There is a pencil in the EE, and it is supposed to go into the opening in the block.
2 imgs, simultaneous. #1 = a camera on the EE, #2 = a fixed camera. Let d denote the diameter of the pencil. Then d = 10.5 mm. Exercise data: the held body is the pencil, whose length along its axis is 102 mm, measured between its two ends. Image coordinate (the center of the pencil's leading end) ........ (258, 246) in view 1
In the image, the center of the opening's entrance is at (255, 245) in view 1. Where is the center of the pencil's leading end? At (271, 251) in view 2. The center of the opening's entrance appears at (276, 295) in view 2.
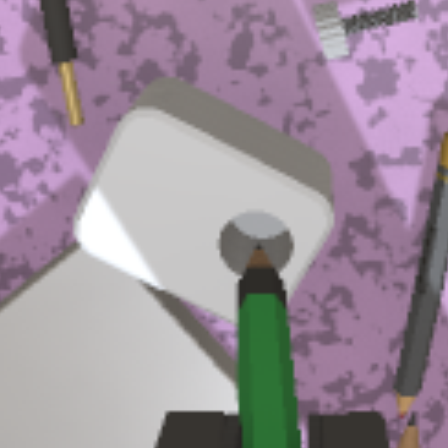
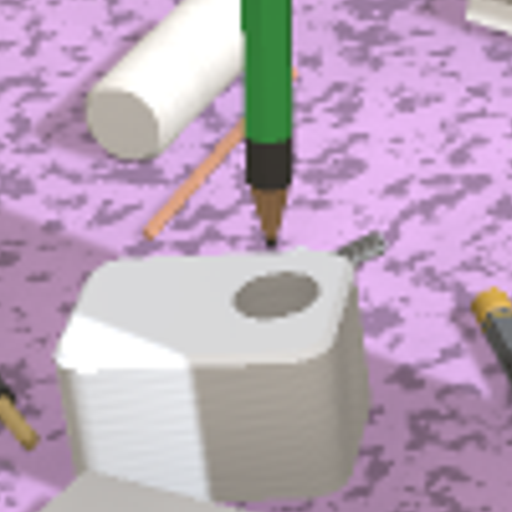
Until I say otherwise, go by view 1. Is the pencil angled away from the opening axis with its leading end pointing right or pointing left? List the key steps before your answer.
Leading end at (258, 246)
50 mm back along its center line: (265, 373)
If it were straight, that would be at (242, 355)
The difference has a component of 26.0 px right
At about 5.47 px/mm, that's 26.0 / 5.47 = 4.8 mm
Its back end leans asin(4.8 / 50) = 6° that way, so its leading end points left
Answer: Left

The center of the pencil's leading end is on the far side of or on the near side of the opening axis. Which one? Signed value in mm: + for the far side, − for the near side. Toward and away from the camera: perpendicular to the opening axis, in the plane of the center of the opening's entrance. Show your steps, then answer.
View 1: leading end at (258, 246), opening at (255, 245)
View 2: leading end at (271, 251), opening at (276, 295)
Let g be the gap along the axis, d the offset away from view 1's camera, and s the offset to the right in view 1
s ≈ 0.6 mm
In view 1 it looks 0.0 mm out along the axis: 0.4 g + 0.92 d = 0.0
In view 2 it looks 9.0 mm out along the axis: 0.86 g - 0.51 d + 0.05 s = 9.0
Solving: g = 8.3 mm, d = -3.6 mm
Answer: -3.6

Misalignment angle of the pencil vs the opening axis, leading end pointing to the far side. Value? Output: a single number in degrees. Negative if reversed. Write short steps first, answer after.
Leading end at (258, 246)
50 mm back along its center line: (265, 373)
If it were straight, that would be at (242, 355)
The difference has a component of 15.1 px to the far side
At about 4.68 px/mm, that's 15.1 / 4.68 = 3.2 mm
Its back end leans asin(3.2 / 50) = 4° that way, so its leading end points to the near side
Answer: -4
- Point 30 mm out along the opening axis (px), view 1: (247, 301)
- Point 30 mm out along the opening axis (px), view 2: (258, 169)
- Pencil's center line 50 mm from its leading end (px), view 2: (267, 41)
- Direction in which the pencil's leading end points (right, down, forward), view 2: [-0.07, 0.90, 0.43]
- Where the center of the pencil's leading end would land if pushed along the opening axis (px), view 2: (276, 286)
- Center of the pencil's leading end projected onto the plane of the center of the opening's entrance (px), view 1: (260, 232)
